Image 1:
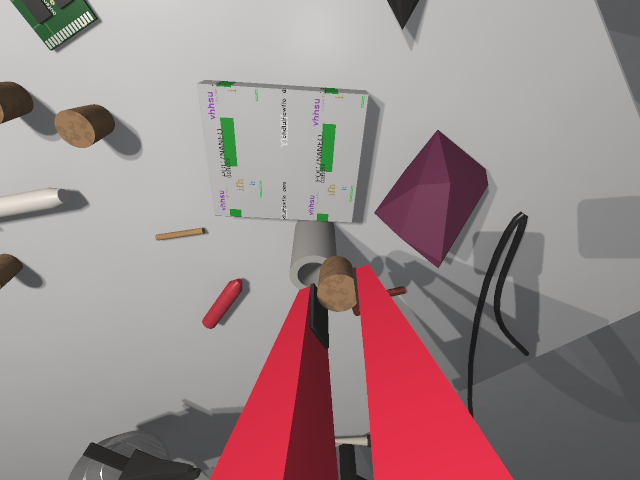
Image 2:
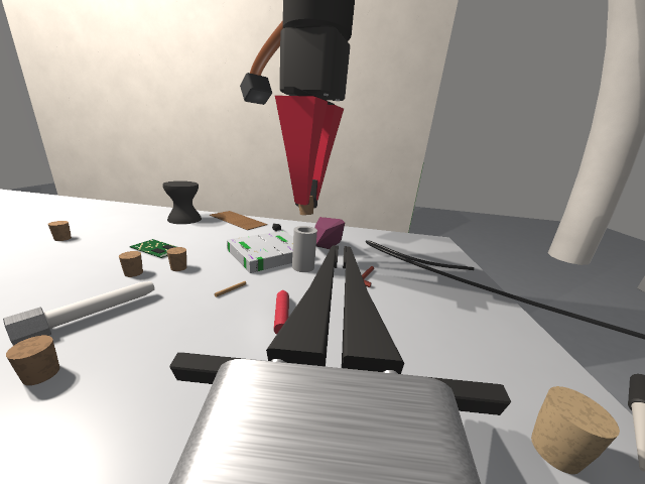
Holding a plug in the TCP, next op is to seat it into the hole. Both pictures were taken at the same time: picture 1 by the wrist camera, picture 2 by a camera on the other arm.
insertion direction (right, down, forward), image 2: [-0.08, 0.93, 0.37]
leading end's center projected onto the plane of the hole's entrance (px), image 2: x=306, y=224
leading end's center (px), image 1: x=336, y=270
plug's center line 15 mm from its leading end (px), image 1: x=337, y=285
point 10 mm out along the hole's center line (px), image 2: x=306, y=221
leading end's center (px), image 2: x=306, y=214
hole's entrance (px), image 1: x=313, y=275
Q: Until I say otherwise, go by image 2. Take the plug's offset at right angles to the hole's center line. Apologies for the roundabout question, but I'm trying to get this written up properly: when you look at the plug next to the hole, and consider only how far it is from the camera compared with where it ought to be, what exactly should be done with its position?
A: Move it closer to the camera
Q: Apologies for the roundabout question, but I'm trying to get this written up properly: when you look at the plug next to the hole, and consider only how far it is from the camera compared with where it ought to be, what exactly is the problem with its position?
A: It's too far from the camera
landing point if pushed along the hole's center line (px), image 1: x=335, y=255
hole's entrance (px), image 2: x=305, y=229
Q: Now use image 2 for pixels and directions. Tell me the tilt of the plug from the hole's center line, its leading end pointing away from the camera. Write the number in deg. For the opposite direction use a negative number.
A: -9
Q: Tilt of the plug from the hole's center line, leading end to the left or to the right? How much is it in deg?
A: right, 7 degrees
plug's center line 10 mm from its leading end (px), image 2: x=306, y=206
